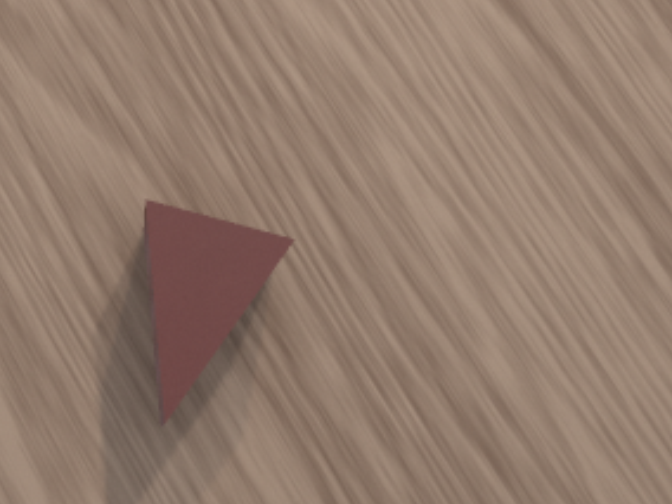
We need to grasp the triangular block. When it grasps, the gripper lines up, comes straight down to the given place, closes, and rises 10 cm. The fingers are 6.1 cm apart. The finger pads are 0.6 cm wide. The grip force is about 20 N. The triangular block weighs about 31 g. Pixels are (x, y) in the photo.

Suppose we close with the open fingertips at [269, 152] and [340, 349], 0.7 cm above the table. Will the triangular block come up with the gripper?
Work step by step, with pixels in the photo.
Way in: clear.
Between the pads: nothing. They close 0.5 cm to the side of it.
Answer: No
